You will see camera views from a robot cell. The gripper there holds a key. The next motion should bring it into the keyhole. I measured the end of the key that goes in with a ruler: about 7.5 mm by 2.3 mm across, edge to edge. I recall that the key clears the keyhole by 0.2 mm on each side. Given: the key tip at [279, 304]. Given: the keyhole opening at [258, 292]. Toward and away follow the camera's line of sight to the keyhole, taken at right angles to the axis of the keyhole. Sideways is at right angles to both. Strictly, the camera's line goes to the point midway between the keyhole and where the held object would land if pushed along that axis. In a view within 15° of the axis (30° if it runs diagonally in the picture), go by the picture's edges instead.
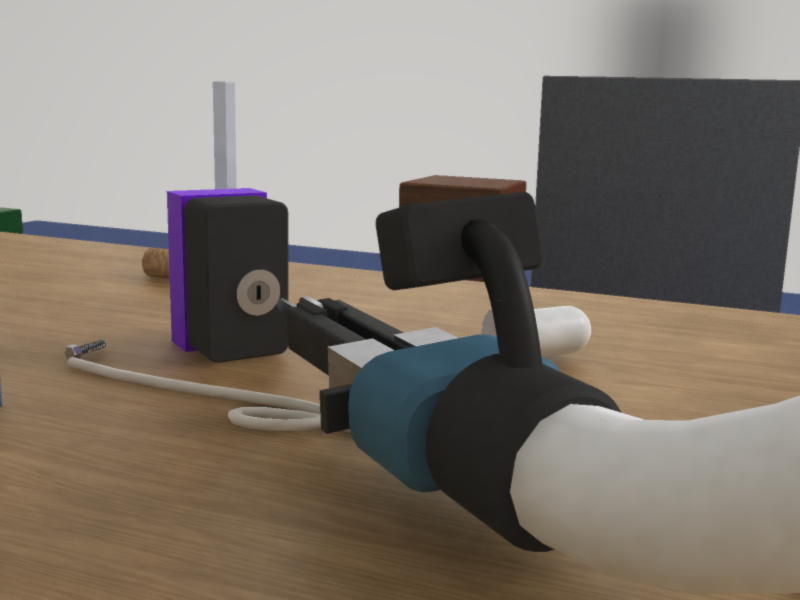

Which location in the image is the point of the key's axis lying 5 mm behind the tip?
[282, 306]
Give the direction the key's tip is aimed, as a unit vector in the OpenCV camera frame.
[-0.49, -0.22, 0.84]
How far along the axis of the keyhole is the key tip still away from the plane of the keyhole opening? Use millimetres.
26 mm
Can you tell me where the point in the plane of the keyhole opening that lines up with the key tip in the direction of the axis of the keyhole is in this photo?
[259, 294]
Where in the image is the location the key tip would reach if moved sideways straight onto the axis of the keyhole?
[278, 302]
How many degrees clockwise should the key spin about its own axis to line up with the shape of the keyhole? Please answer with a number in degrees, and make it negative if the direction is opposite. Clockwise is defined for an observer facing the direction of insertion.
+3
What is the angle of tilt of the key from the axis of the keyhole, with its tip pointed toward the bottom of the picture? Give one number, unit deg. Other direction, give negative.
-2
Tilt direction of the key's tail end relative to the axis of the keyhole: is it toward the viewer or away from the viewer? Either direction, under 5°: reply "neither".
neither
